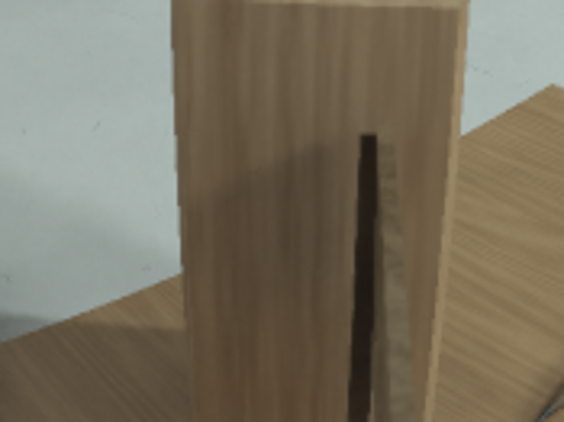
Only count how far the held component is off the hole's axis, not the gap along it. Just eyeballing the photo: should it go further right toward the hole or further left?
It should go further left.
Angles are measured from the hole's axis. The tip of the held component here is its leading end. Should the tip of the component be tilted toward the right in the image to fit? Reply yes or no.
yes
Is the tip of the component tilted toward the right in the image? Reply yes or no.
no
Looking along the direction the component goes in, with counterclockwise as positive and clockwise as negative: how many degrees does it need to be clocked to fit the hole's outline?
-2°
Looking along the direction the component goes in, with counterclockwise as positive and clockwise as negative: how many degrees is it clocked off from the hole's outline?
2°
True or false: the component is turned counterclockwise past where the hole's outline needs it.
True
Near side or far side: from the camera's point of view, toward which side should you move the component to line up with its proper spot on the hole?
Far side
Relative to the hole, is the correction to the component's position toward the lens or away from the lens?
Away from the lens
